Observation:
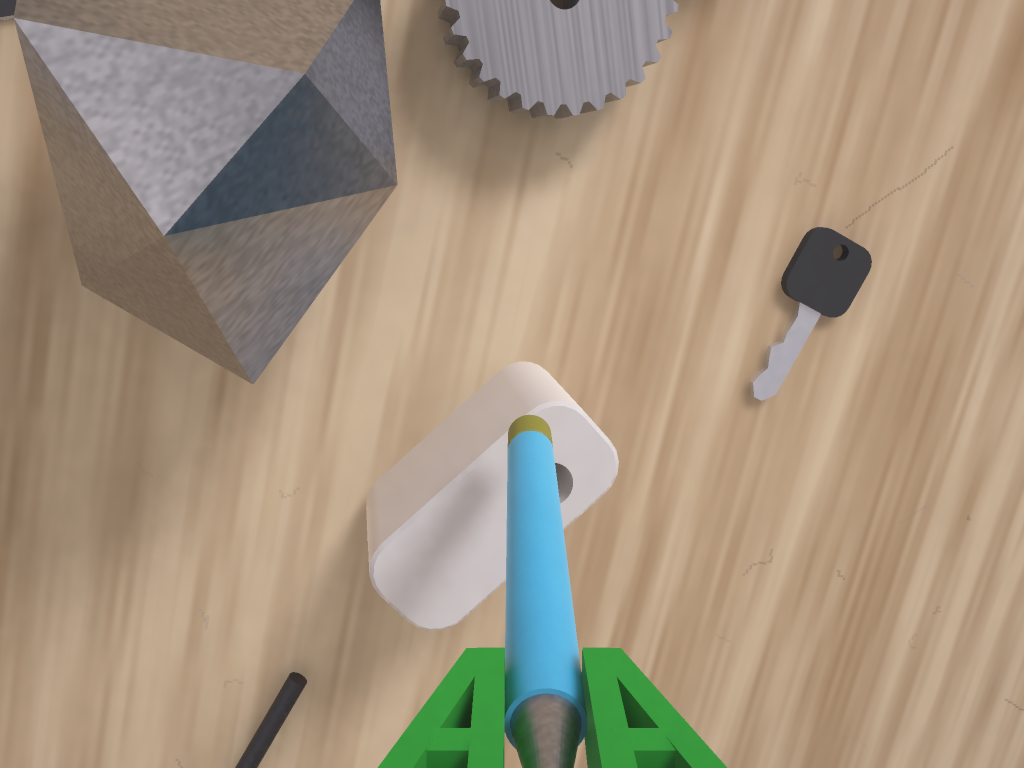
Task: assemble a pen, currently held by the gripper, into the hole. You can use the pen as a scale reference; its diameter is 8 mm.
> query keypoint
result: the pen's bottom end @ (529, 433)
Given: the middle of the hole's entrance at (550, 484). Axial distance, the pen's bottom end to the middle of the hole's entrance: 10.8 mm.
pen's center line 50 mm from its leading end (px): (536, 561)
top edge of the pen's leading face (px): (529, 418)
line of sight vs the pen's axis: 20°
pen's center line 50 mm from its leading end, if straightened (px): (602, 545)
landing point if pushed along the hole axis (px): (518, 417)
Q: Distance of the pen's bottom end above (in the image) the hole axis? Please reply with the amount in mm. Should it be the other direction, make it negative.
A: 14.4
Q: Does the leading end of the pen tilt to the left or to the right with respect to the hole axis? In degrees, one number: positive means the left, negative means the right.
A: -10
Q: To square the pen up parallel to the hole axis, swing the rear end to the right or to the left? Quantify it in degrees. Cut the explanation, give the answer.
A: right, 10°
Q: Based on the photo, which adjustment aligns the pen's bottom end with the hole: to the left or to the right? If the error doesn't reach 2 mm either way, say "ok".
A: right
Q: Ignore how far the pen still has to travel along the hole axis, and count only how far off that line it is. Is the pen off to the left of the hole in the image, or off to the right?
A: It's off to the left.
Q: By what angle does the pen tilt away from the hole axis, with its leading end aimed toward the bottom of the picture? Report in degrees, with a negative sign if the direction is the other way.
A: -2
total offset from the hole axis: 15.8 mm
